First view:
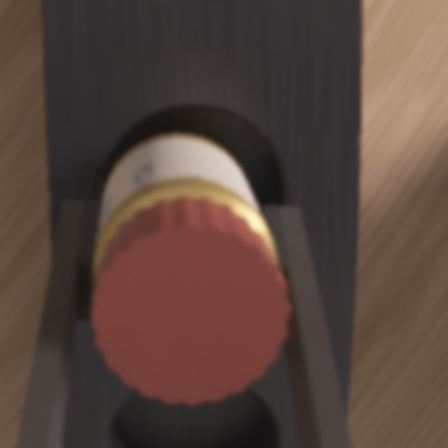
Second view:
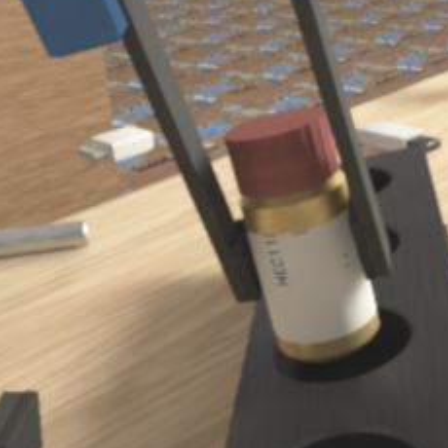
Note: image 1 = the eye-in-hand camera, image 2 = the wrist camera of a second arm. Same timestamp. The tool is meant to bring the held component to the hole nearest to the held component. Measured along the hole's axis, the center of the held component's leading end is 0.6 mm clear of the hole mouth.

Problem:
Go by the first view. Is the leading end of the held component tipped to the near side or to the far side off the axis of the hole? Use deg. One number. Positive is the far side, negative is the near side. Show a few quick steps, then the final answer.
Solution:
If it were straight, the held component would be seen about 18° from end-on
It's seen about 15° from end-on
Its rear end leans 18 - 15 = 3° to the near side, so its leading end points to the far side
Answer: 3

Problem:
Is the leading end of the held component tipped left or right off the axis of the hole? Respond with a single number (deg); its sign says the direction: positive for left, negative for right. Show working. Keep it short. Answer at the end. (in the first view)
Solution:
Leading end at (175, 201)
30 mm back along its center line: (183, 261)
If it were straight, that would be at (179, 271)
The difference has a component of 5.3 px right
At about 7.92 px/mm, that's 5.3 / 7.92 = 0.7 mm
Its rear end leans asin(0.7 / 30) = 1° that way, so its leading end points left
Answer: 1

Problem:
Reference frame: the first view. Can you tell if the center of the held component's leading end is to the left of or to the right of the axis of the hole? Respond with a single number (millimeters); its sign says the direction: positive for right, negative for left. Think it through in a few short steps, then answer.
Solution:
Leading end at (175, 201), hole at (191, 199)
Gap along the axis ≈ 0.6 mm
Pushed straight in, it lands at (175, 199)
Its miss has a component of 15.8 px left
Scale that way ≈ 6.34 px/mm
Offset = 15.8 / 6.34 = 2.5 mm
Answer: -2.5
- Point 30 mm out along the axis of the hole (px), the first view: (198, 269)
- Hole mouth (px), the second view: (342, 340)
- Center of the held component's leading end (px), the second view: (330, 339)
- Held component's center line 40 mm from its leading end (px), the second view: (286, 167)
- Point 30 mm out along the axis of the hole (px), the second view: (307, 215)
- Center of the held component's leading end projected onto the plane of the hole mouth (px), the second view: (331, 342)
